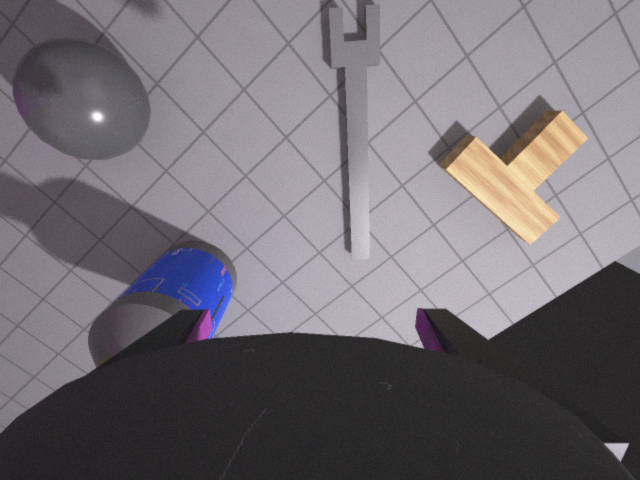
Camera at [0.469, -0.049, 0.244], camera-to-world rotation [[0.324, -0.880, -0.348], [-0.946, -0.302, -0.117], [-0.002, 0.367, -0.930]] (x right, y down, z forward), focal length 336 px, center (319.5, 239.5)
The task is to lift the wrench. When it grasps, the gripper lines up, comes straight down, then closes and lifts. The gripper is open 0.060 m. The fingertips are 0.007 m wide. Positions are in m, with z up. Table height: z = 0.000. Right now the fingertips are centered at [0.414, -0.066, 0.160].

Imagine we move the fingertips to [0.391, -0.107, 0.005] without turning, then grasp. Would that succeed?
Yes.
